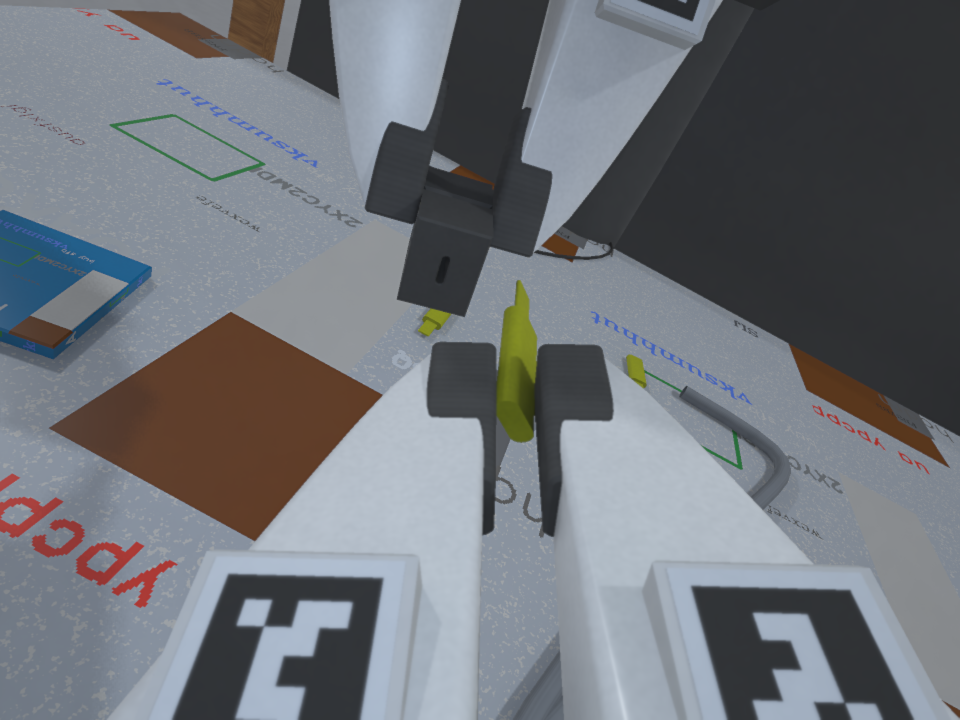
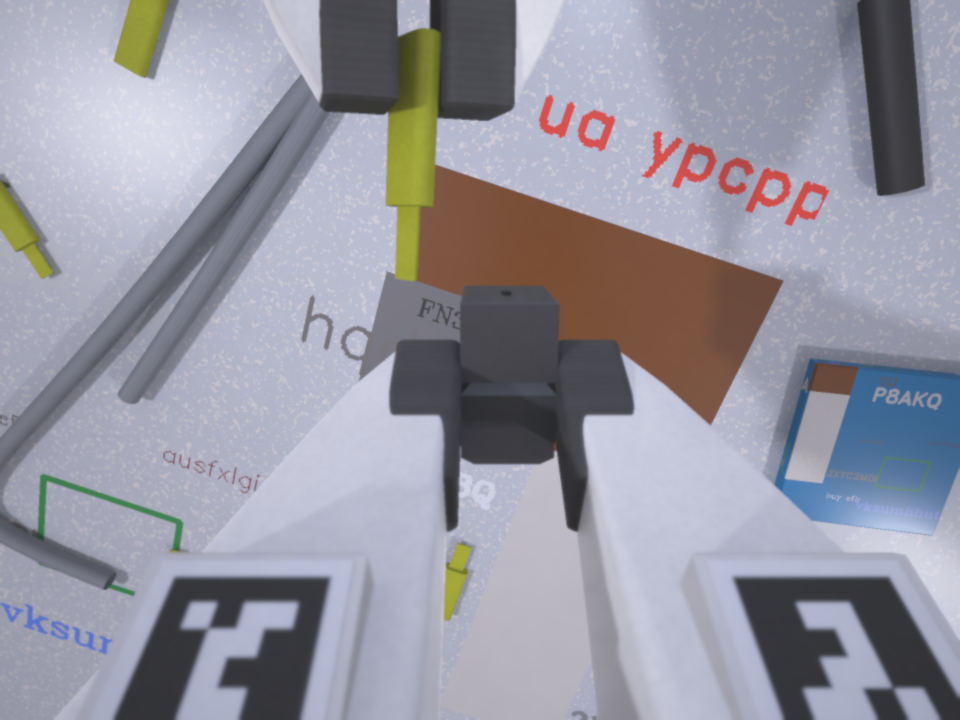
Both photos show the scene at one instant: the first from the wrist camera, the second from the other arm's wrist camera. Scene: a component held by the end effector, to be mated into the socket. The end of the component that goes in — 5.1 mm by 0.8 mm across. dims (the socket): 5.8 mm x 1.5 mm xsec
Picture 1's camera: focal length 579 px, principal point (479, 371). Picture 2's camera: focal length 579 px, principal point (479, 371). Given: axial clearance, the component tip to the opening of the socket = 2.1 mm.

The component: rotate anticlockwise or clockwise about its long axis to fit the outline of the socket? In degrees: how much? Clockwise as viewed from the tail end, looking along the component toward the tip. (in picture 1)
Clockwise, 40.8°
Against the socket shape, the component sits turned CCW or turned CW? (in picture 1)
CCW
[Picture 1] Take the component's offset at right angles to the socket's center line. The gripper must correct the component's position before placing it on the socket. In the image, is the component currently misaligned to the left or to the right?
To the right
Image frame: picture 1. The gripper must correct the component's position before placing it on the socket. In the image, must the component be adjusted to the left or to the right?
To the left
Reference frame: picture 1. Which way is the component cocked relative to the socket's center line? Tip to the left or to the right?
Right
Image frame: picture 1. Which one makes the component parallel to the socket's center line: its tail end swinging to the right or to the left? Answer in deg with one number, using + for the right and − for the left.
+4.7
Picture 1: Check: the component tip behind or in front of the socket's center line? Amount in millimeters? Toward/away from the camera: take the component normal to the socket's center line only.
Behind, 2.6 mm
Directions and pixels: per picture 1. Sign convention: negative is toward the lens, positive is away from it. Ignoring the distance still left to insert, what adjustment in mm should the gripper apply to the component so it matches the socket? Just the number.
-2.6
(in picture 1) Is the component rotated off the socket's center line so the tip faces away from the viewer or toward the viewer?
Toward
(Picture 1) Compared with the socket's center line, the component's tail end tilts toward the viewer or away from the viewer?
Away
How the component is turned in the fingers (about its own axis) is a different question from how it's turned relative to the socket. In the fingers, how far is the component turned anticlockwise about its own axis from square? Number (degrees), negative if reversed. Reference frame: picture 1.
+24.1
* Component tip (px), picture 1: (523, 290)
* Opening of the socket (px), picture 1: (442, 270)
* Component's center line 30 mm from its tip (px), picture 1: (514, 415)
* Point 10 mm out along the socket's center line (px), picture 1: (439, 302)
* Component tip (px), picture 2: (406, 279)
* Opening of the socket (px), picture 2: (506, 292)
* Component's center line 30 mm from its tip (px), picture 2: (414, 49)
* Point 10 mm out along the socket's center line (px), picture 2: (507, 221)
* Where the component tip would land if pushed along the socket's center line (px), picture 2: (406, 294)
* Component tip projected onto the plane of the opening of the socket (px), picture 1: (522, 284)
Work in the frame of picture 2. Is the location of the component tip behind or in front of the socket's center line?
In front
